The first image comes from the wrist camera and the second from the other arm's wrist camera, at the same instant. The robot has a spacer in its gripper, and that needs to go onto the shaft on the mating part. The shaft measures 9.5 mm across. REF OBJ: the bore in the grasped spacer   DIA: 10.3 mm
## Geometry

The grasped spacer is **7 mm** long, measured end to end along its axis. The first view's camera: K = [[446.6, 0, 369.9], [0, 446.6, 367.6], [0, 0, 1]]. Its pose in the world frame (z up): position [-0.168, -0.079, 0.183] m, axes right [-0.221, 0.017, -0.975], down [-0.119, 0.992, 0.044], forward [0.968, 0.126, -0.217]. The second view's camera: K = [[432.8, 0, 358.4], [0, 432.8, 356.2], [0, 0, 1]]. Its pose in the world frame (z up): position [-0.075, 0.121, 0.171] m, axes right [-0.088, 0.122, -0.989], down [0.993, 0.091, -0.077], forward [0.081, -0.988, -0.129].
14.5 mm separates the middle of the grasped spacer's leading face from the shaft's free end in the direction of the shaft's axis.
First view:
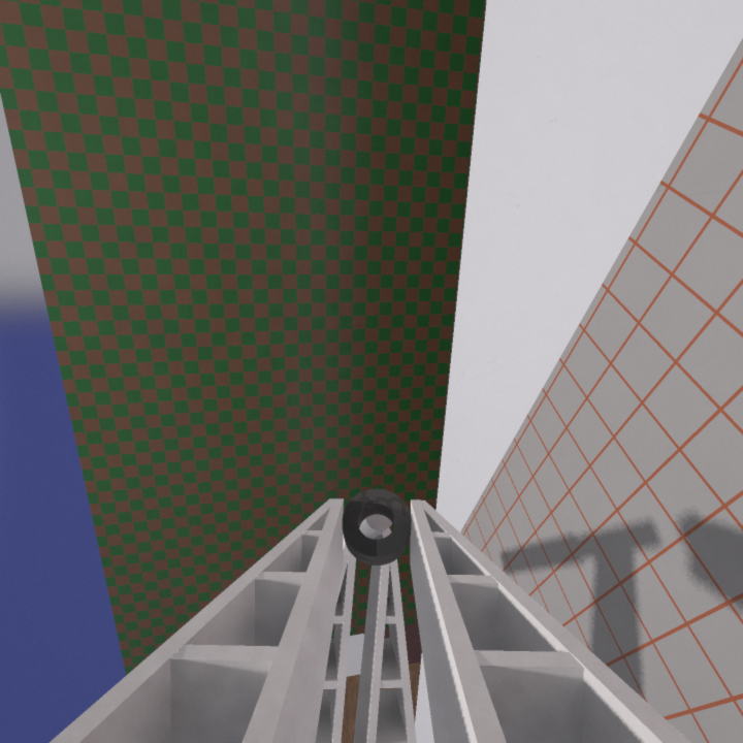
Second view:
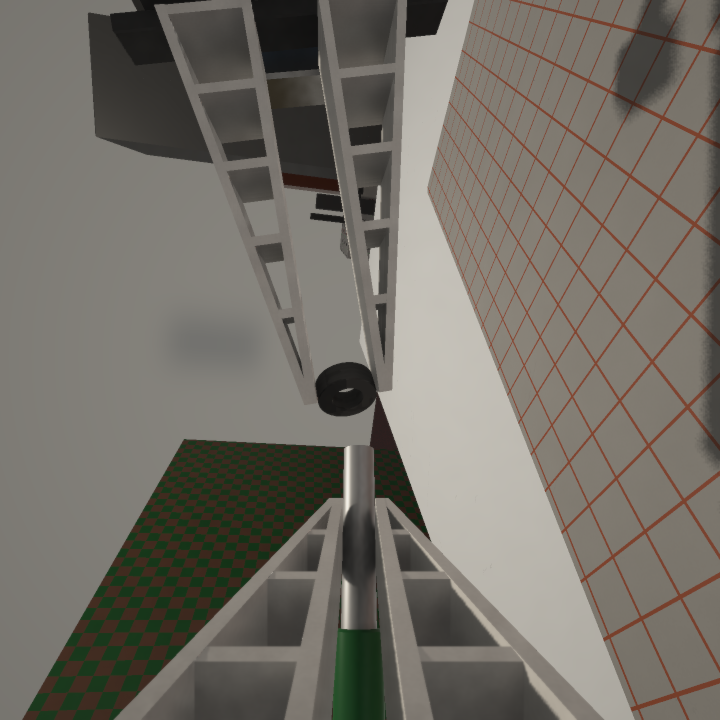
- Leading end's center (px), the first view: (376, 531)
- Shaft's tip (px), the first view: (379, 515)
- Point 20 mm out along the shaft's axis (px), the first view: (392, 503)
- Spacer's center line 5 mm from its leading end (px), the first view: (376, 524)
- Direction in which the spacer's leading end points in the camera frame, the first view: [0.03, 0.67, 0.74]
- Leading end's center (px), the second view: (347, 398)
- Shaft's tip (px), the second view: (358, 449)
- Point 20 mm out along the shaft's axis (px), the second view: (358, 392)
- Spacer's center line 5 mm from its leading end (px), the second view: (345, 387)
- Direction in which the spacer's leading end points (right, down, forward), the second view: [0.19, 0.71, -0.68]
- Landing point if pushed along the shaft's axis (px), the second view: (347, 442)
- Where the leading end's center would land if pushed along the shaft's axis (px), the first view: (368, 538)
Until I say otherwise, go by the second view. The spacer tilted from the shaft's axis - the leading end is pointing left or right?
Right
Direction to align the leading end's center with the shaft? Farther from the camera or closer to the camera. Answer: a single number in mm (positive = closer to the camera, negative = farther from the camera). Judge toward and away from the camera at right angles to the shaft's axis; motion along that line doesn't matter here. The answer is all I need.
-7.0
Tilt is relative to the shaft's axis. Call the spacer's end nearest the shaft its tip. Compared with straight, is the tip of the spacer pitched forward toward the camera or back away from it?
The tip is pitched forward toward the camera.
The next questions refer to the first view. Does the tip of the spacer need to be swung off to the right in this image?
No.
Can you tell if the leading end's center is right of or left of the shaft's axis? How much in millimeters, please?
Left, 3.6 mm
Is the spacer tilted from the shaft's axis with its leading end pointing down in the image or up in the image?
Down
